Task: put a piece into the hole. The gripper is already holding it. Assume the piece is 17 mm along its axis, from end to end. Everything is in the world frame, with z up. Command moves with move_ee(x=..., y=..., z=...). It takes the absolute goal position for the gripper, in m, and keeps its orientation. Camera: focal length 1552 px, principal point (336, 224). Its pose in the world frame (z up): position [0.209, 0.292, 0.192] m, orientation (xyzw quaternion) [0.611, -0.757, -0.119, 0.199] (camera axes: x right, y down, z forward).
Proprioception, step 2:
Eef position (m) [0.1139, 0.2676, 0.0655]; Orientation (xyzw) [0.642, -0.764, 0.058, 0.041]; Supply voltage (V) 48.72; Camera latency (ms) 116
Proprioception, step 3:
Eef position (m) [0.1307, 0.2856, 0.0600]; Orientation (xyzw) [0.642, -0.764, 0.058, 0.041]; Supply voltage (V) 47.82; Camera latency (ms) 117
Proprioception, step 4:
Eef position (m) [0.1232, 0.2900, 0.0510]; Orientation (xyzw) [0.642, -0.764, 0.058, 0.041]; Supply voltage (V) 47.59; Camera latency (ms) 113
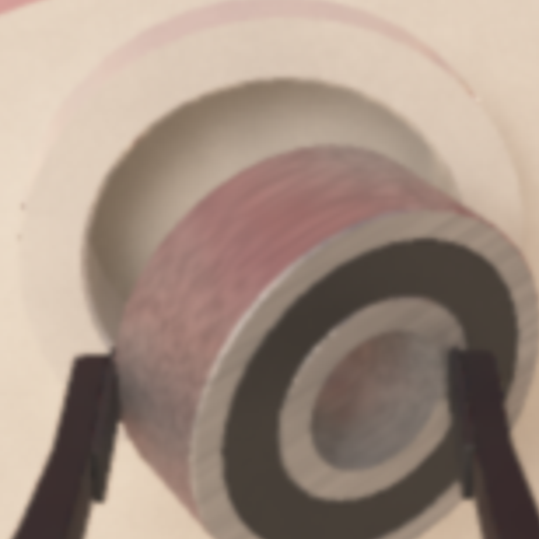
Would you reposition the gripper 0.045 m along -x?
move_ee(x=0.0782, y=0.2900, z=0.0510)
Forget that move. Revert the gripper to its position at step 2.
move_ee(x=0.1139, y=0.2676, z=0.0655)
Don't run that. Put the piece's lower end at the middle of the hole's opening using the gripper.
move_ee(x=0.1256, y=0.2897, z=0.0396)
